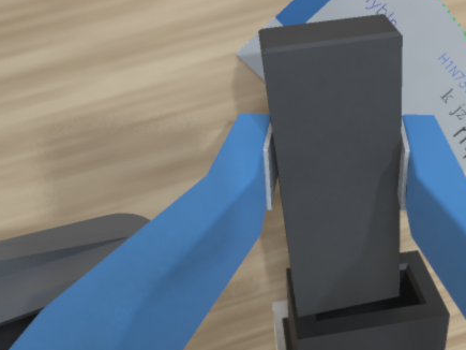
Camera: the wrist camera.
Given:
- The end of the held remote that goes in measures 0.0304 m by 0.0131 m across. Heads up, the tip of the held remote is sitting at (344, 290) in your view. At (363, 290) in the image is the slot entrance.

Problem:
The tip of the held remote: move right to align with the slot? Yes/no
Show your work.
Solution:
Tip at (344, 290), slot at (363, 290)
Gap along the axis ≈ 2.4 mm
Pushed straight in, it lands at (344, 296)
Its miss has a component of 19.0 px left
Scale that way ≈ 3.23 px/mm
Offset = 19.0 / 3.23 = 5.9 mm
Answer: Yes
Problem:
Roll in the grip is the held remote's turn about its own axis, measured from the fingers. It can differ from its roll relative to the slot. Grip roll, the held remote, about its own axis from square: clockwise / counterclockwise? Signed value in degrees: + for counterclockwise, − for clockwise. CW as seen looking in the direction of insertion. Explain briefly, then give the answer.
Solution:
Across its tip, its midline runs from (298, 300) to (390, 281)
Square in the fingers, that would run from (297, 292) to (392, 289)
So it's rolled about 12° counterclockwise
Answer: 12
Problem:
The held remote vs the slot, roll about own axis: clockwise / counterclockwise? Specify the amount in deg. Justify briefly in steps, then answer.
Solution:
Across its tip, its midline runs from (298, 300) to (390, 281)
Matched to the slot, that would run from (298, 300) to (390, 281)
So it's rolled about 0°
Answer: 0 degrees
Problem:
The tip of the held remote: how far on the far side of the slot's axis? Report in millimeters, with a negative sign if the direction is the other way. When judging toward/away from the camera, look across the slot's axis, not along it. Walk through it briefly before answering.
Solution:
Tip at (344, 290), slot at (363, 290)
Gap along the axis ≈ 2.4 mm
Pushed straight in, it lands at (344, 296)
Its miss has a component of 7.1 px toward the camera
Scale that way ≈ 2.47 px/mm
Offset = 7.1 / 2.47 = 2.9 mm
Answer: -2.9
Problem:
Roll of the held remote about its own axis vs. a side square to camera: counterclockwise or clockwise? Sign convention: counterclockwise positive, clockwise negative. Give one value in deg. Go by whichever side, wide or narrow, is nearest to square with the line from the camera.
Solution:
9
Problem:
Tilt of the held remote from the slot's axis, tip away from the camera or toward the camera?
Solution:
Away
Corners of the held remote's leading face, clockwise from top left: (295, 285), (384, 267), (395, 296), (300, 316)
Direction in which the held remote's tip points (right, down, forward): [0.05, 0.86, 0.50]
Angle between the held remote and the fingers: 86 degrees
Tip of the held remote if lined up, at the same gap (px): (364, 284)
